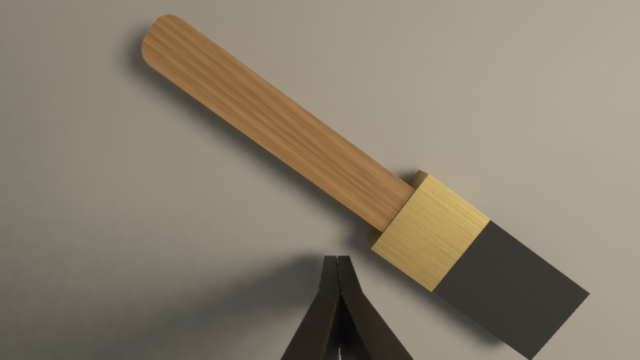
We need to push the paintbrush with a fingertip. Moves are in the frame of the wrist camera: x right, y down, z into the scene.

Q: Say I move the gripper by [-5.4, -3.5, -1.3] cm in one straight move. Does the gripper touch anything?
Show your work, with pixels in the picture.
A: Path of the gripper's tip: [336, 283] to [168, 185]
Height above the table: 0.8 cm to 1.7 cm
Nothing is in the way.
Answer: No
